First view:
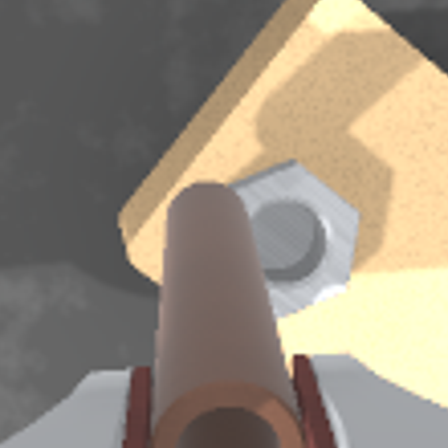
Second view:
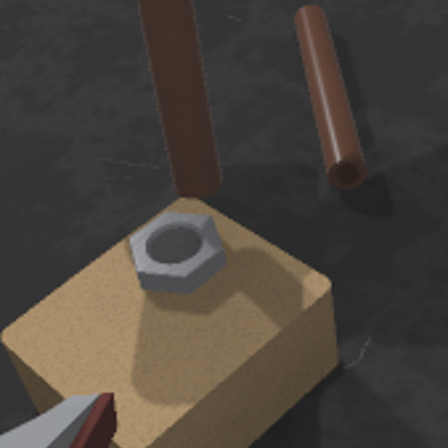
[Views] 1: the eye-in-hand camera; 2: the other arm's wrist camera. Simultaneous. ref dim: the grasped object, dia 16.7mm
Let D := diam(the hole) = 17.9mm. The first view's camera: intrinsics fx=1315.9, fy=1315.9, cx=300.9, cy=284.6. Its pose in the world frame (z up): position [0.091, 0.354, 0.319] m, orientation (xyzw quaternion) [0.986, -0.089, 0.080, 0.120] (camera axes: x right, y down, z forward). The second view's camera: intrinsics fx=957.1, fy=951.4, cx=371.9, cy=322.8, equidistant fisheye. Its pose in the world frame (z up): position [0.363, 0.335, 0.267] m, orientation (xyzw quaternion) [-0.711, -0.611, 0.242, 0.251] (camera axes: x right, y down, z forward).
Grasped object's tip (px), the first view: [207, 221]
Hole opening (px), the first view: [286, 243]
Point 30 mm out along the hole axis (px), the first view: [313, 274]
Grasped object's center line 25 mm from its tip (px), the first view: [209, 247]
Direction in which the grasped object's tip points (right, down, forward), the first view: [-0.09, -0.23, 0.97]
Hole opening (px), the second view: [174, 242]
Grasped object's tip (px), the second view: [198, 184]
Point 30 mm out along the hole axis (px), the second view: [157, 175]
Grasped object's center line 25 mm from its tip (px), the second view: [186, 122]
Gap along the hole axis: 10.1 mm
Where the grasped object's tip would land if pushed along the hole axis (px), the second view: [203, 206]
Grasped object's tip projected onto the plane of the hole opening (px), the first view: [202, 213]

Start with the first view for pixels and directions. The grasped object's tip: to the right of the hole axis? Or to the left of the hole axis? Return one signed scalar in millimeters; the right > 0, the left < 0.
-17.9

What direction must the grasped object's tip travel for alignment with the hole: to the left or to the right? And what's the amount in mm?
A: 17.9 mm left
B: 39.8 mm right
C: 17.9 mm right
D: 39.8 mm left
C

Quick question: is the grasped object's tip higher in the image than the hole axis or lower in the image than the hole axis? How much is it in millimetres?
Higher, 7.2 mm

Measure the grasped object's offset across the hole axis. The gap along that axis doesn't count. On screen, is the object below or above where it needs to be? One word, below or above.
above

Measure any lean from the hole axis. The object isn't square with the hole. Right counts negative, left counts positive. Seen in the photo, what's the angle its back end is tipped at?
5°

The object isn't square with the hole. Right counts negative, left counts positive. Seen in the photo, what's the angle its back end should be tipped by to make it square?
-5°

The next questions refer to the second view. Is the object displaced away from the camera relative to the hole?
Yes

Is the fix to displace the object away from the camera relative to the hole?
No
